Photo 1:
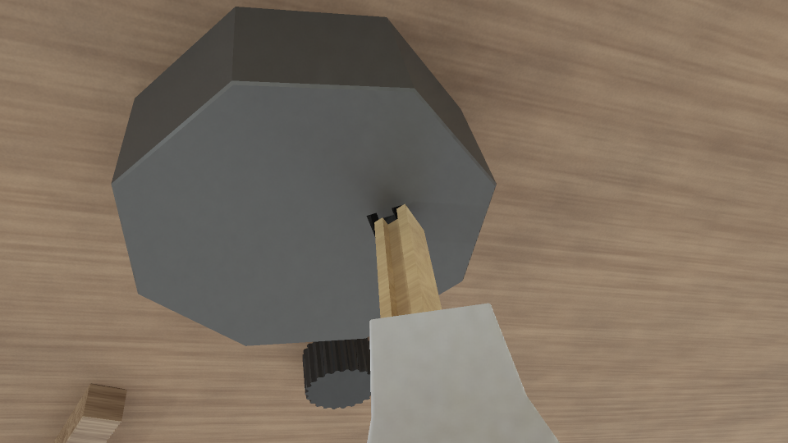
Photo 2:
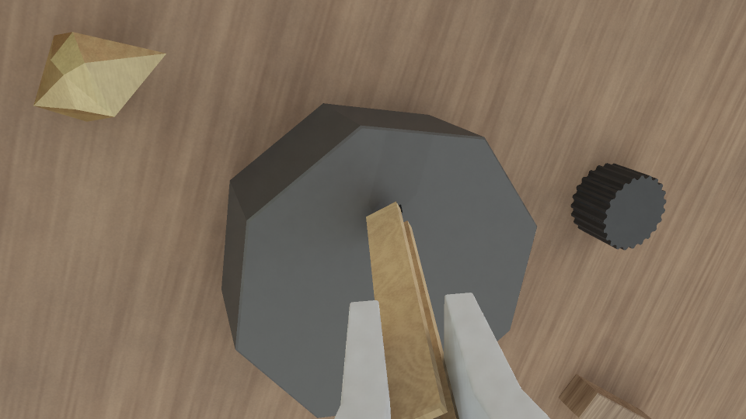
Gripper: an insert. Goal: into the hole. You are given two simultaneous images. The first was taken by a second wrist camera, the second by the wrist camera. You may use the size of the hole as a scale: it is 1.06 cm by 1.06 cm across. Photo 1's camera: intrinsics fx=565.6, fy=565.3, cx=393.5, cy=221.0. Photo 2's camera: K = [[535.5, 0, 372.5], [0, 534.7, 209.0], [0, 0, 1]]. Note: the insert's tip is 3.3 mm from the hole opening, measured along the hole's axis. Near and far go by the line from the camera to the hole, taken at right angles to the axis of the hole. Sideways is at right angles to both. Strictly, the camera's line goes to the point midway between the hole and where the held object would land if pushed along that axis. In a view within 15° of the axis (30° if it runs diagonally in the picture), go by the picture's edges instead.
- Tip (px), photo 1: (399, 225)
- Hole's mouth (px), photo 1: (388, 222)
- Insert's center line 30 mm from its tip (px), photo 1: (407, 282)
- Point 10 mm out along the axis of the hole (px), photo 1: (394, 246)
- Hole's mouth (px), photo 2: (389, 224)
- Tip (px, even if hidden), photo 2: (388, 221)
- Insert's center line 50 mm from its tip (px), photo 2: (407, 325)
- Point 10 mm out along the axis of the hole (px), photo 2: (401, 236)
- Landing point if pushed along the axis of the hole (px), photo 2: (384, 217)
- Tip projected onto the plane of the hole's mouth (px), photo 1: (397, 217)

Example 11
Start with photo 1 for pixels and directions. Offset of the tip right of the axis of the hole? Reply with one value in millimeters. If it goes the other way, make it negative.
2.8

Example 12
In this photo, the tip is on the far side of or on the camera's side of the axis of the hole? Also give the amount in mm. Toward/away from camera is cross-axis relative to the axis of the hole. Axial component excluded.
Camera's side, 1.1 mm

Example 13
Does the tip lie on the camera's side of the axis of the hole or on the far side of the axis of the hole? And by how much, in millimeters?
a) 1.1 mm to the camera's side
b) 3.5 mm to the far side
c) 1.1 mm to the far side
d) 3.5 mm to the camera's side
a

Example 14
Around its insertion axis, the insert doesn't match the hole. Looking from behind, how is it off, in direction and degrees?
Counter-clockwise by 17°

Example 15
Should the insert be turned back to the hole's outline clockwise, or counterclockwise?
clockwise

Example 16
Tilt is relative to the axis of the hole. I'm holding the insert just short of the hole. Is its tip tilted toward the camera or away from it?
Away from the camera.

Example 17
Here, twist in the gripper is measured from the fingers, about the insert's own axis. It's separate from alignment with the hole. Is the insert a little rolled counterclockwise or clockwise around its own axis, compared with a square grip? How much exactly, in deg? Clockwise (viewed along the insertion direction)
Counterclockwise, 26°

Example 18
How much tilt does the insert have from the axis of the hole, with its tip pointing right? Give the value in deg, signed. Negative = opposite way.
3

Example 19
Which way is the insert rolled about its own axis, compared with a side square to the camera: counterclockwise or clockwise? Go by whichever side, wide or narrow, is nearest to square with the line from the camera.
Counterclockwise

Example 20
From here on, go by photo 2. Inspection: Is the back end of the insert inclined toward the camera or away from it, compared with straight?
The back end is inclined 7° toward the camera.

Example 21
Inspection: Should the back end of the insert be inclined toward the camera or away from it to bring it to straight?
The back end should be inclined 7° away from the camera.

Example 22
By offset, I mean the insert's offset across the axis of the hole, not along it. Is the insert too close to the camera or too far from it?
Too close
